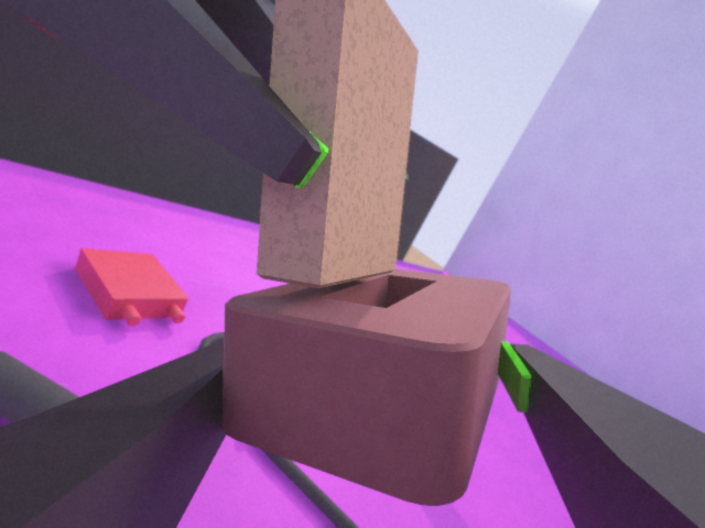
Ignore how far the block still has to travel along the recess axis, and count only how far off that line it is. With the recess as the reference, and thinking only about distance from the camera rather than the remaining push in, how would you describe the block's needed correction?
Further from the camera

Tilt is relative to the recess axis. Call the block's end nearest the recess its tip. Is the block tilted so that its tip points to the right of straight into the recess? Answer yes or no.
no

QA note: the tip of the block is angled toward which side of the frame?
Left

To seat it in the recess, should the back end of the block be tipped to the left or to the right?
left

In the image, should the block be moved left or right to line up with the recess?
Right

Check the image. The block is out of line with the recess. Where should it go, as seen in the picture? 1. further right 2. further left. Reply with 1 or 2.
1

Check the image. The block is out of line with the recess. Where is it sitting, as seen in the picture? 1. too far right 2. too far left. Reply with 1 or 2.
2
